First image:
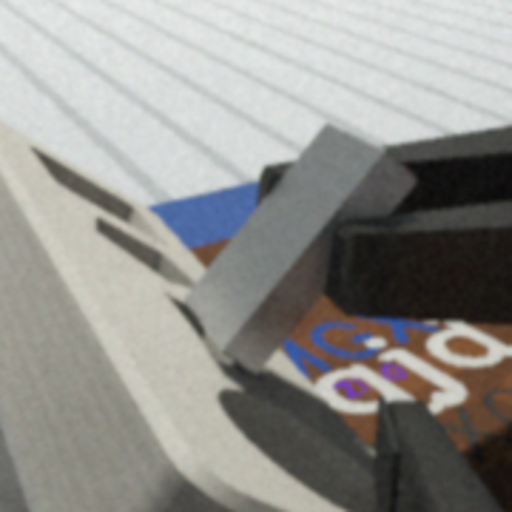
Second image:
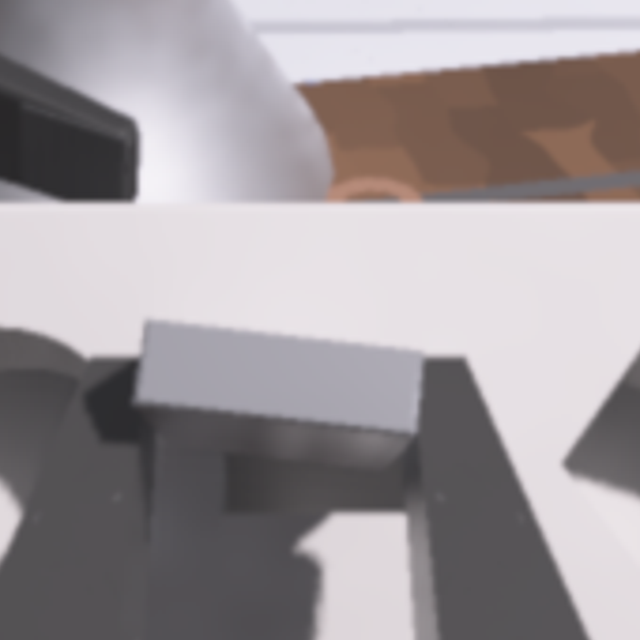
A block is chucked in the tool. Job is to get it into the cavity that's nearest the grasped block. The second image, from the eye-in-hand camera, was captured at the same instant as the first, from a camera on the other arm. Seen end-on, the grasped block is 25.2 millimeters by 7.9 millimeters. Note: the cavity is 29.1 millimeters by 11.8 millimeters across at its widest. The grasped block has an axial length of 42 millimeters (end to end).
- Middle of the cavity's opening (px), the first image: (213, 336)
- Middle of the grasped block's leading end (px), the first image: (217, 335)
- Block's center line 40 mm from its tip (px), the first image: (364, 155)
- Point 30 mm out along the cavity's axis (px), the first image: (306, 200)
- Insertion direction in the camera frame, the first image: [-0.57, 0.81, 0.15]
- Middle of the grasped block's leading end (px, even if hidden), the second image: (278, 425)
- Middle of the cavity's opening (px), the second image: (344, 463)
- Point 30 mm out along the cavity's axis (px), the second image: (357, 410)
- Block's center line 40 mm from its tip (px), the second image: (279, 379)
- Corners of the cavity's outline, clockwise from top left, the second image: (221, 414), (466, 414), (469, 513), (220, 513)
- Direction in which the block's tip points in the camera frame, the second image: [0.00, 0.11, 0.99]
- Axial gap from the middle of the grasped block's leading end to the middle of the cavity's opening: 2.1 mm
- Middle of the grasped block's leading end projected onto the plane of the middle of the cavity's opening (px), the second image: (278, 428)
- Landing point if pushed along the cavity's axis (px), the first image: (210, 345)

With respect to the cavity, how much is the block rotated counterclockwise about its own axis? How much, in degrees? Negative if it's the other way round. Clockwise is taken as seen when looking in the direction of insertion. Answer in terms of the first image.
-7

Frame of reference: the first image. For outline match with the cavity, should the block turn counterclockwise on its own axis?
Yes

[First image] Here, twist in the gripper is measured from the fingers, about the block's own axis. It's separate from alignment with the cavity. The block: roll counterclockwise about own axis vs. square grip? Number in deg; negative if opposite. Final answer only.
-7

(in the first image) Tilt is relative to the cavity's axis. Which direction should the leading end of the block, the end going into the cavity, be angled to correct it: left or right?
right

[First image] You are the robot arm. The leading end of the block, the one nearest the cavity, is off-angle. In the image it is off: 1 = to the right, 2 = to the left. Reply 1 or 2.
2

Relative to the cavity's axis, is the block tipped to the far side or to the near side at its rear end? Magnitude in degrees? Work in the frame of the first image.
Far side, 3°

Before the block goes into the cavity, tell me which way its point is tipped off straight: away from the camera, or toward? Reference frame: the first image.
Toward

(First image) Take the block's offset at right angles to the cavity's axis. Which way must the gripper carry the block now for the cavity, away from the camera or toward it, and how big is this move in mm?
Away from the camera, 8.7 mm.
